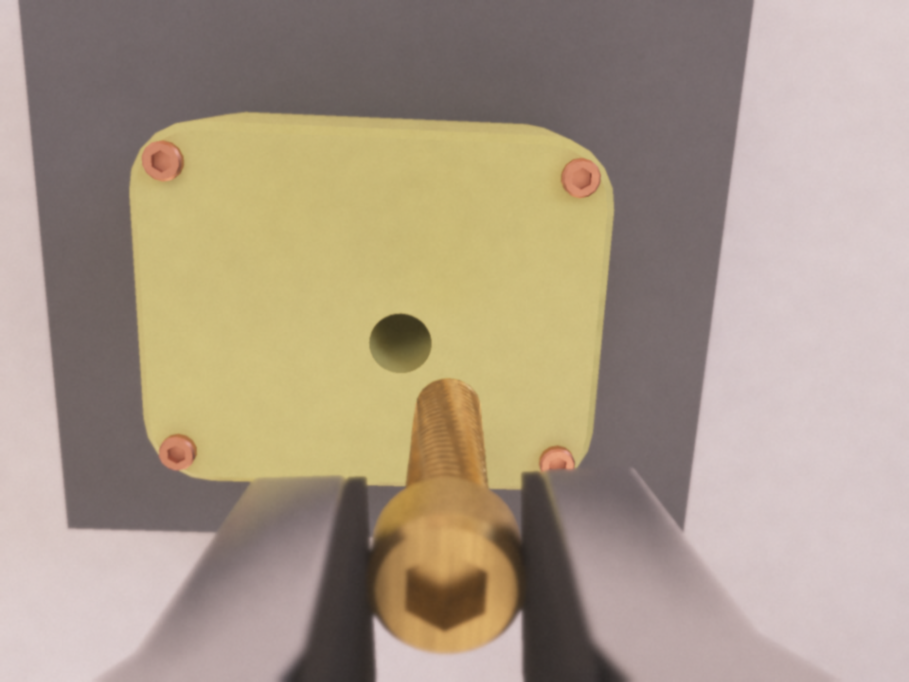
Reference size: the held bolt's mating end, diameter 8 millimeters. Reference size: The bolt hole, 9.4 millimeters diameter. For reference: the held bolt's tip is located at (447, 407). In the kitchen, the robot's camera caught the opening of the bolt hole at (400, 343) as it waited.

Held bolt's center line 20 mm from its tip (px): (447, 482)
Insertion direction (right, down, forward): [-0.02, -0.29, 0.96]
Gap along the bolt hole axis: 2.80 cm
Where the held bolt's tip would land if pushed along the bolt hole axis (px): (444, 340)
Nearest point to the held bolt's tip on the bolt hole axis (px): (392, 411)
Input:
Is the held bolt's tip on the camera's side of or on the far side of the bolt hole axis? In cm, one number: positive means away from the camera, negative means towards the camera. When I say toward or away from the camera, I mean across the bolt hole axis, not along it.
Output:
-0.07
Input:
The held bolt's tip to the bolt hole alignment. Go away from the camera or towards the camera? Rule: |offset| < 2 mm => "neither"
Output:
neither
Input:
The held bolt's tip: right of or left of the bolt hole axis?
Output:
Right
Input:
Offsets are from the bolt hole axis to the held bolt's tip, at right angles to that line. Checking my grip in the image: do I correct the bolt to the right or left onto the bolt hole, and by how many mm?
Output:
Left, 6.6 mm
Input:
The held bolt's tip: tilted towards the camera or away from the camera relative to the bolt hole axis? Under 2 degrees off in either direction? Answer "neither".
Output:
neither
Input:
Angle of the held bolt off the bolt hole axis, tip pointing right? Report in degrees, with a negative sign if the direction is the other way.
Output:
1
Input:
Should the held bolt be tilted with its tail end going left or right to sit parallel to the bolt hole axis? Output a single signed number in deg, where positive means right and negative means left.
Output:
1
